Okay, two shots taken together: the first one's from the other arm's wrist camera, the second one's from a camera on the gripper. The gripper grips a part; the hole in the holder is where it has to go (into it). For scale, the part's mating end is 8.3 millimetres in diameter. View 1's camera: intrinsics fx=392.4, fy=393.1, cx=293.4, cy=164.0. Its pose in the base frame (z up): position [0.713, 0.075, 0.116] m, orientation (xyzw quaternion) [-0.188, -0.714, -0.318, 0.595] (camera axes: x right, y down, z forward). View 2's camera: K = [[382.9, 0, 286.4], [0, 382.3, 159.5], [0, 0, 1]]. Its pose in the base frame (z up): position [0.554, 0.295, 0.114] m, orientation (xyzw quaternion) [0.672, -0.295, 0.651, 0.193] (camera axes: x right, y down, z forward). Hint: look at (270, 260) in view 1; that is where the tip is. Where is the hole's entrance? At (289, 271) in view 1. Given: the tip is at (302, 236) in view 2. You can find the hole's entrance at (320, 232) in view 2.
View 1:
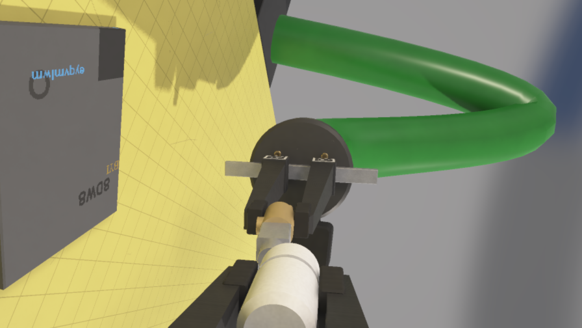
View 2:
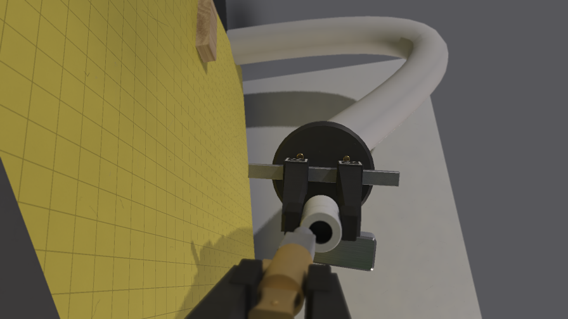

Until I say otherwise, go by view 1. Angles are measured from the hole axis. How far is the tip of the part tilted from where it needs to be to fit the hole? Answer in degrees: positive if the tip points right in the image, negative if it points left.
+4°
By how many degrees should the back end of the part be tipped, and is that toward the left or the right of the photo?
4°, toward the right.
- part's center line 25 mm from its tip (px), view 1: (276, 233)
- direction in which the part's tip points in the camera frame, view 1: [-0.02, 0.15, -0.99]
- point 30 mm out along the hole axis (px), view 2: (319, 261)
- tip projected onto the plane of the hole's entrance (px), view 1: (267, 269)
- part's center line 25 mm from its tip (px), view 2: (293, 262)
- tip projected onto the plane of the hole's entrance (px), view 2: (303, 231)
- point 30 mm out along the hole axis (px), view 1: (298, 236)
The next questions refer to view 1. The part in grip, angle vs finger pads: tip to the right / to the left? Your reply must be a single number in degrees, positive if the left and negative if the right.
-4
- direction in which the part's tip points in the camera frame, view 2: [0.16, -0.13, 0.98]
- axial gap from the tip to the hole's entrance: 6.9 mm
